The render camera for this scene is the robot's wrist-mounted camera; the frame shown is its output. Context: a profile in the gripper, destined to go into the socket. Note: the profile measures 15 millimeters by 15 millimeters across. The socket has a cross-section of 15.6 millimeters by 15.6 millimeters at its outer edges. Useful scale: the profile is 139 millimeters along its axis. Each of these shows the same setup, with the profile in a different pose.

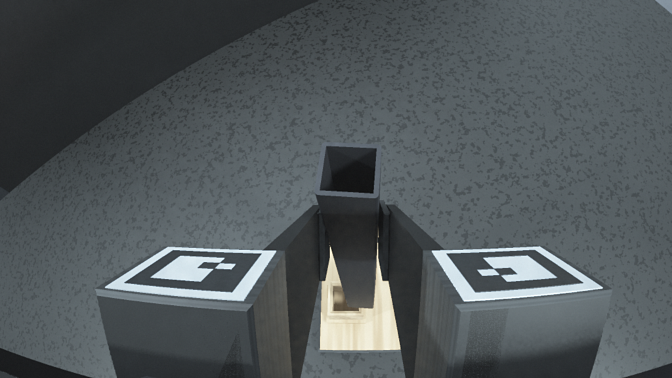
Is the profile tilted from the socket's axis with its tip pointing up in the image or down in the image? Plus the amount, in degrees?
down, 2°
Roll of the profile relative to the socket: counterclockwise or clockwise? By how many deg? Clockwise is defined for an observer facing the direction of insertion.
clockwise, 5°
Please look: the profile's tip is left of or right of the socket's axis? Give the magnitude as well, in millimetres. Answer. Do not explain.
right, 9.2 mm
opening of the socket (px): (345, 297)
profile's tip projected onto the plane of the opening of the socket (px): (361, 297)

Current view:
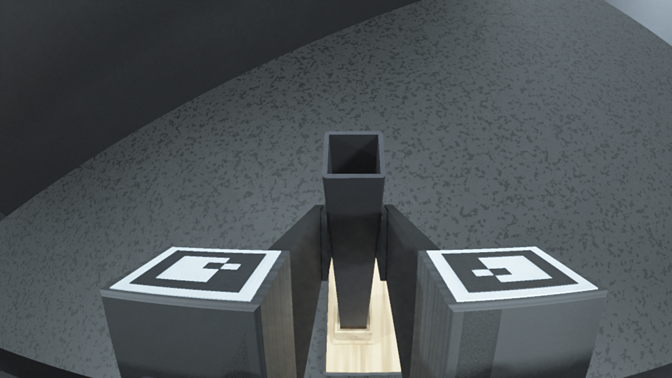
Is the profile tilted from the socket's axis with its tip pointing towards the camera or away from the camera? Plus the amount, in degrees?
0°
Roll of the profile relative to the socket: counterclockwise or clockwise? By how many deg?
0°
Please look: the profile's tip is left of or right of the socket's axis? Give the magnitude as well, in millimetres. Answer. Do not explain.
0.0 mm
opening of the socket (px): (353, 315)
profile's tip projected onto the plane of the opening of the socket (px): (353, 315)

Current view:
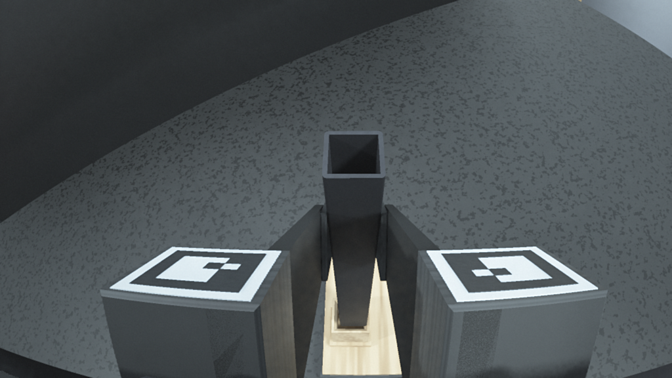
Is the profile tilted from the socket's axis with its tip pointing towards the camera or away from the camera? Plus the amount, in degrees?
away, 3°
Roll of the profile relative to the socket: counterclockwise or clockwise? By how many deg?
0°
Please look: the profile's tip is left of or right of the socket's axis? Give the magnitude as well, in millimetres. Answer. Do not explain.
right, 1.7 mm
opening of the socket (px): (350, 315)
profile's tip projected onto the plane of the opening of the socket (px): (353, 314)

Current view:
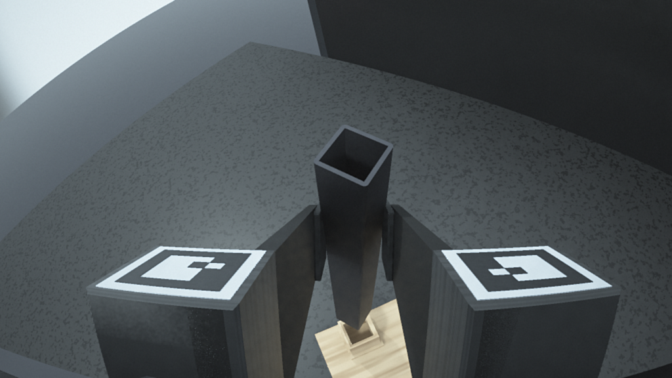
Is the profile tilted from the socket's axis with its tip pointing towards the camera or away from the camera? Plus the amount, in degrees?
away, 3°
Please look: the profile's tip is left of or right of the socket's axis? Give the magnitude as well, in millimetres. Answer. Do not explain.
right, 0.7 mm
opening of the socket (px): (358, 329)
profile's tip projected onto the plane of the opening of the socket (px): (359, 331)

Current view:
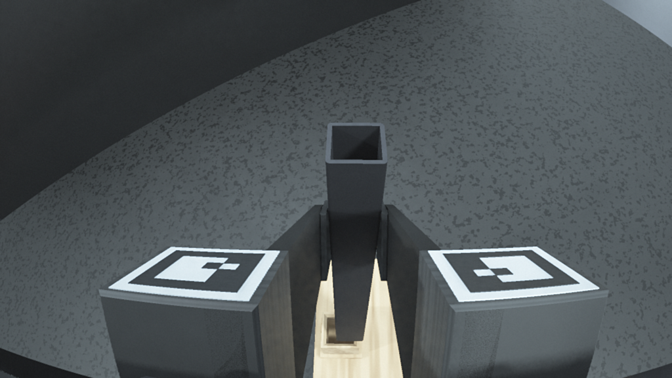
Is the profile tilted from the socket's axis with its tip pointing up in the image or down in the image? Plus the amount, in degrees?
down, 5°
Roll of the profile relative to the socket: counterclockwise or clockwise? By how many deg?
0°
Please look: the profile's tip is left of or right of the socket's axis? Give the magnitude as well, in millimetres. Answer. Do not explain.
right, 5.4 mm
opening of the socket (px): (340, 329)
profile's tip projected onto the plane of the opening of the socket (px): (349, 329)

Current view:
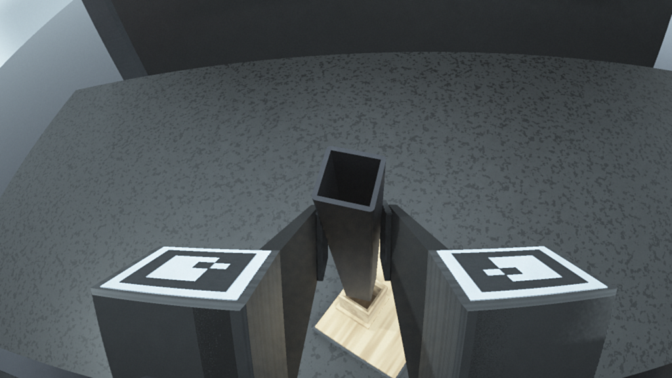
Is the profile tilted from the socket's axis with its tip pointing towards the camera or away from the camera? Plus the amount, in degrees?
away, 10°
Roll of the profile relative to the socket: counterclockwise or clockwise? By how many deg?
counterclockwise, 20°
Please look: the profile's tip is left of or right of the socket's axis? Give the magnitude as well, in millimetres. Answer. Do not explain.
left, 1.7 mm
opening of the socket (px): (363, 291)
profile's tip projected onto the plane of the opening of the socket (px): (360, 289)

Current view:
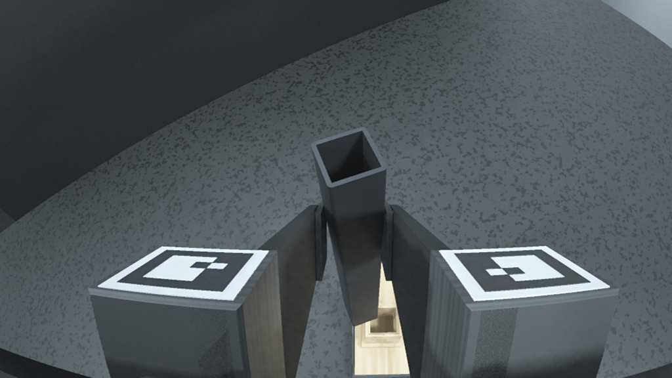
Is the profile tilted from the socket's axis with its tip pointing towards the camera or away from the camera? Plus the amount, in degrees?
away, 1°
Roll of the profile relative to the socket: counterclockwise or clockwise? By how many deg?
counterclockwise, 20°
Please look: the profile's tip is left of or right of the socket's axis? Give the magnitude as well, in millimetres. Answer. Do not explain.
left, 13.6 mm
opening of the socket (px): (383, 319)
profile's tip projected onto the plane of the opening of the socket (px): (360, 316)

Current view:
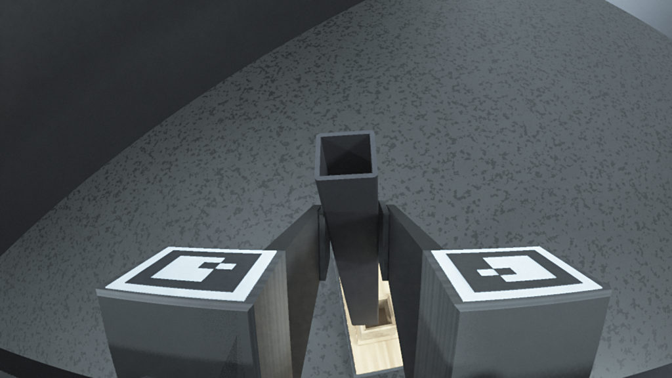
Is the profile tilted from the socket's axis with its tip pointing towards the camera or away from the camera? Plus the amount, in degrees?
away, 1°
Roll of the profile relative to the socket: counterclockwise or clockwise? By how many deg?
clockwise, 9°
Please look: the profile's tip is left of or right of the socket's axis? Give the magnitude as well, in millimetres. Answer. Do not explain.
left, 6.7 mm
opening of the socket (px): (376, 312)
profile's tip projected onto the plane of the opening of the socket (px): (364, 313)
